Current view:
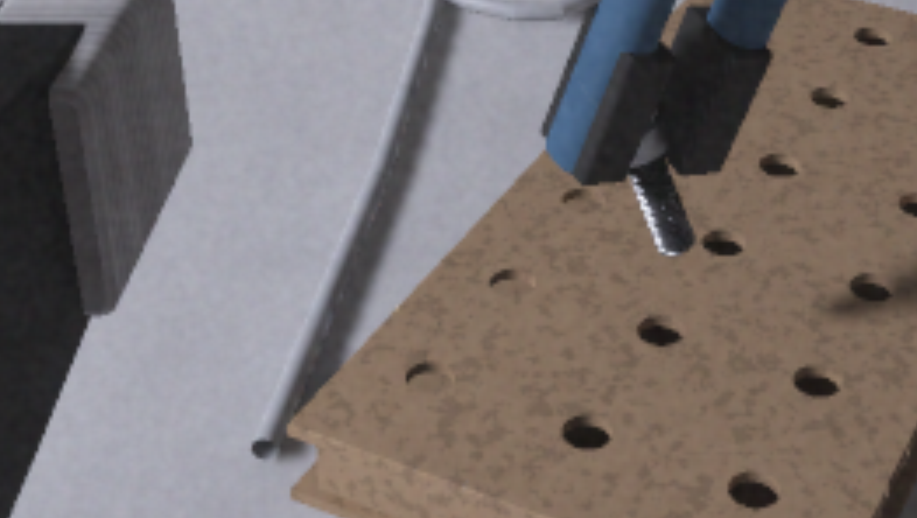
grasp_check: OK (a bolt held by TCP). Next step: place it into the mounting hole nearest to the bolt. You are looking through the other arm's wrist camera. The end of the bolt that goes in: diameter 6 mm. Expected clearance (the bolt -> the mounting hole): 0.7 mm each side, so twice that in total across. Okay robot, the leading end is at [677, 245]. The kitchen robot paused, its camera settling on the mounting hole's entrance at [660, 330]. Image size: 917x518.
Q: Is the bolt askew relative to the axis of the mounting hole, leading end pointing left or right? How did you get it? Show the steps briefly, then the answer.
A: Leading end at [677, 245]
10 mm back along its center line: [656, 192]
If it were straight, that would be at [681, 190]
The difference has a component of 24.2 px left
At about 6.84 px/mm, that's 24.2 / 6.84 = 3.5 mm
Its top leans asin(3.5 / 10) = 20° that way, so its leading end points right
Final answer: Right
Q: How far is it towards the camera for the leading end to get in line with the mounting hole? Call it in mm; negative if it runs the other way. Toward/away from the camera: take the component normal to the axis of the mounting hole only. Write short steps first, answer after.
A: Leading end at [677, 245], mounting hole at [660, 330]
Gap along the axis ≈ 19.4 mm
Pushed straight in, it lands at [670, 347]
Its miss has a component of 15.5 px towards the camera
Scale that way ≈ 4.1 px/mm
Offset = 15.5 / 4.1 = 3.8 mm
Final answer: -3.8
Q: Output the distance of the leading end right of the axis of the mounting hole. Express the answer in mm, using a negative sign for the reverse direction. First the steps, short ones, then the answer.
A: Leading end at [677, 245], mounting hole at [660, 330]
Gap along the axis ≈ 19.4 mm
Pushed straight in, it lands at [670, 347]
Its miss has a component of 11.2 px right
Scale that way ≈ 6.44 px/mm
Offset = 11.2 / 6.44 = 1.7 mm
Final answer: +1.7
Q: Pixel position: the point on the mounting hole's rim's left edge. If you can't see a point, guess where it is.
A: [636, 329]
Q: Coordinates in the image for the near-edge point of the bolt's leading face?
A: [676, 256]
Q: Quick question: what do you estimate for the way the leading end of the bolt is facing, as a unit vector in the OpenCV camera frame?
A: [0.30, 0.82, 0.49]
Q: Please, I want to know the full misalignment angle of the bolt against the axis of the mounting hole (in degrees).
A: 21°
